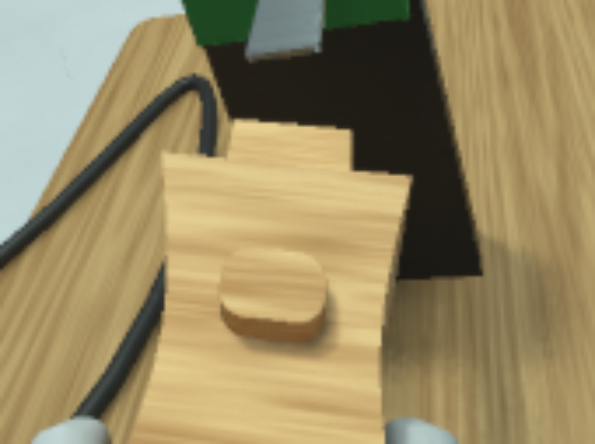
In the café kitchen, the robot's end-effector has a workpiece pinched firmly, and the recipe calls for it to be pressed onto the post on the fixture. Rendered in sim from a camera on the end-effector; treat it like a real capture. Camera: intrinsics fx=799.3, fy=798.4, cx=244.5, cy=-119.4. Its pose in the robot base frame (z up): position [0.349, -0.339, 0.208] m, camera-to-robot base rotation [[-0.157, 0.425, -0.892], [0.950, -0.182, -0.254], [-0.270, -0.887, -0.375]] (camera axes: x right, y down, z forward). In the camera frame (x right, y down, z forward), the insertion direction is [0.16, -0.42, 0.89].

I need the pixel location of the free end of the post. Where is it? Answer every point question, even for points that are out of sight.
(281, 54)
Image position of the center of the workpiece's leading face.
(292, 139)
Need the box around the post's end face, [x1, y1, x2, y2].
[248, 46, 316, 61]
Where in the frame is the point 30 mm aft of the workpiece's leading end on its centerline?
(271, 364)
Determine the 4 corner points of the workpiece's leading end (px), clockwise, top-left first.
(233, 117), (352, 128), (349, 161), (234, 150)
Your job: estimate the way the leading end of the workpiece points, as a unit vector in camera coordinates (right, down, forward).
[0.12, -0.55, 0.83]
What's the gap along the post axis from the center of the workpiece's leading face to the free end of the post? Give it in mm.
15.4 mm
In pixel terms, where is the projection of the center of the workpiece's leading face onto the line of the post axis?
(269, 122)
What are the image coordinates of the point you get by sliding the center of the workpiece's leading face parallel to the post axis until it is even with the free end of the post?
(302, 69)
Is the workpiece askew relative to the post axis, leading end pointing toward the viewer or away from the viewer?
toward
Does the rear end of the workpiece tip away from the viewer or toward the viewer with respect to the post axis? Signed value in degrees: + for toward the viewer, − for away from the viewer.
-8
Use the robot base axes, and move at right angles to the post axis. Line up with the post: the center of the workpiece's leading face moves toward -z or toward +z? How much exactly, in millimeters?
+z, 3.4 mm
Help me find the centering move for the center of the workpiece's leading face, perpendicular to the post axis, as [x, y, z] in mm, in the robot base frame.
[0.0, -2.4, 3.4]
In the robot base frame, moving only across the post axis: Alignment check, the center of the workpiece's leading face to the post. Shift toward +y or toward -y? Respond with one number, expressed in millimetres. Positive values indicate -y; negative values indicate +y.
2.4
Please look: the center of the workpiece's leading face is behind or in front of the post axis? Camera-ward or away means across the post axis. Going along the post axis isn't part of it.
behind
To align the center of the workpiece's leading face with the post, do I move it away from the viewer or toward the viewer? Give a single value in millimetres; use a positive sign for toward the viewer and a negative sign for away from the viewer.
2.2
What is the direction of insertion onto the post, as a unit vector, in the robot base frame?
[-1.00, 0.00, 0.00]
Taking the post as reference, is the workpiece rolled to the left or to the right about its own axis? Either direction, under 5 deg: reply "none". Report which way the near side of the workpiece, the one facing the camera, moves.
right
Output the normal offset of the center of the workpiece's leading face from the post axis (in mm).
4.2 mm
